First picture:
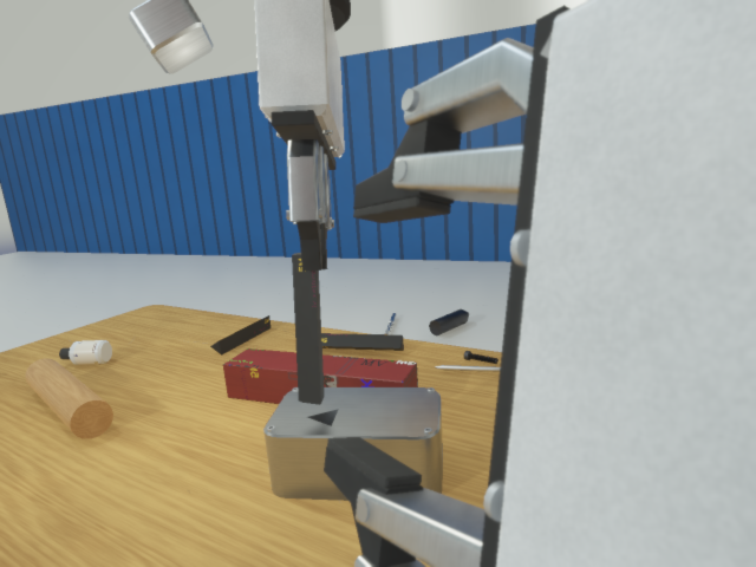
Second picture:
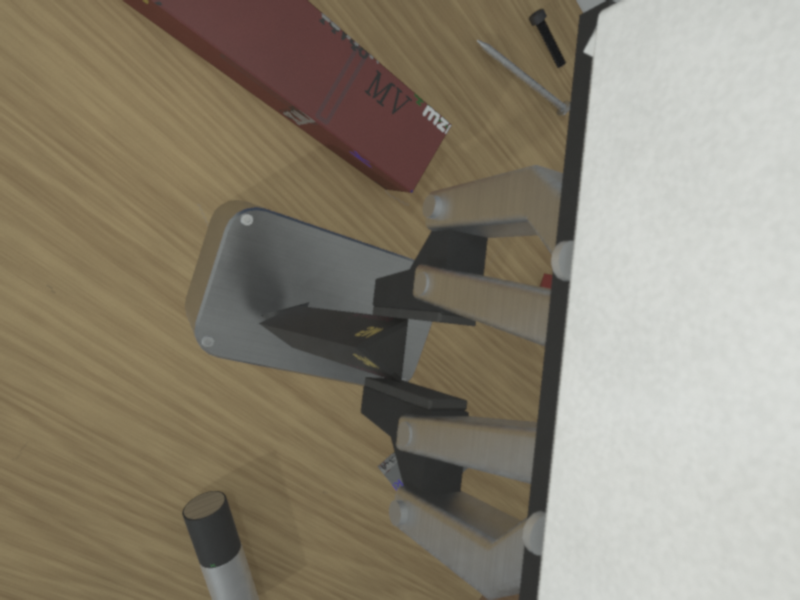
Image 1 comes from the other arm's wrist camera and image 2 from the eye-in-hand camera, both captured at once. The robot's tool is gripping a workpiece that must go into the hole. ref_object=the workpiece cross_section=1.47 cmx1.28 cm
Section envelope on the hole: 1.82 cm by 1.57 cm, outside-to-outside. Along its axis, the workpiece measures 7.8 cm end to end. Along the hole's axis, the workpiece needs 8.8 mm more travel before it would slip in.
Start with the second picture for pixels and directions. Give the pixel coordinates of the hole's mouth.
(288,321)
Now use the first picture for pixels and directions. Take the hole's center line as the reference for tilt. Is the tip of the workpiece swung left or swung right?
It's swung left.
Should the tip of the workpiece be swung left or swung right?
It should be swung right.
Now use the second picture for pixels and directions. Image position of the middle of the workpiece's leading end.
(282,325)
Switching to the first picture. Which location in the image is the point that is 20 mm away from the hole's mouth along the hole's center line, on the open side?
(321,382)
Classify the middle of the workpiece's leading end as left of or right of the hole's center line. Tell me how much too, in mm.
4.7 mm left
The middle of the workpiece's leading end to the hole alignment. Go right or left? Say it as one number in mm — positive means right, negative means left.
+4.7
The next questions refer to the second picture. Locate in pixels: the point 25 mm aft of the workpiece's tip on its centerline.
(307,331)
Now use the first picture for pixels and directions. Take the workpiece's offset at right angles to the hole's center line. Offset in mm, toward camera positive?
-1.4 mm
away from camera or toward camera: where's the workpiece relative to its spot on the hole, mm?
away from camera, 1.4 mm
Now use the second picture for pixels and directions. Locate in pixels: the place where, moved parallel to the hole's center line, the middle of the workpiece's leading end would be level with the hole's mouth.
(275,318)
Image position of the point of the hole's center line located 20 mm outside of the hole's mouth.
(304,337)
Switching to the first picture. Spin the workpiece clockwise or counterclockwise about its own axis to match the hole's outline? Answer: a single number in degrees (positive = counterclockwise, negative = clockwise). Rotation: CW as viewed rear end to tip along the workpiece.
-8
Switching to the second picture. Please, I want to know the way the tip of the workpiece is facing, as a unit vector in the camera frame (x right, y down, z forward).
[-0.50, -0.03, 0.87]
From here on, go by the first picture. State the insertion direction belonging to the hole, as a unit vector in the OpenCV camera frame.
[0.07, 0.97, 0.24]
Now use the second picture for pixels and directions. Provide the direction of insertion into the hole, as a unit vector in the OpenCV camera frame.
[-0.44, -0.23, 0.87]
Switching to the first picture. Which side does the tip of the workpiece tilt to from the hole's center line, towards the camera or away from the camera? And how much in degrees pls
11 deg towards
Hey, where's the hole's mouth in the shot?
(325,417)
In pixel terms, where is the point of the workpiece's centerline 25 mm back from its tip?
(312,354)
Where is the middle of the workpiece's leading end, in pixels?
(314,402)
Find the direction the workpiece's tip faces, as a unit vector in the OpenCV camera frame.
[0.04, 1.00, 0.04]
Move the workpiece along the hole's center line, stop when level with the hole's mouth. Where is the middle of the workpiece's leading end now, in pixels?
(316,417)
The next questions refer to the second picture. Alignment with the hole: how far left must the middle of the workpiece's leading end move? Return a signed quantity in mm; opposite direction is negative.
-4.5
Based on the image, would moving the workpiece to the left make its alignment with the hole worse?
Yes
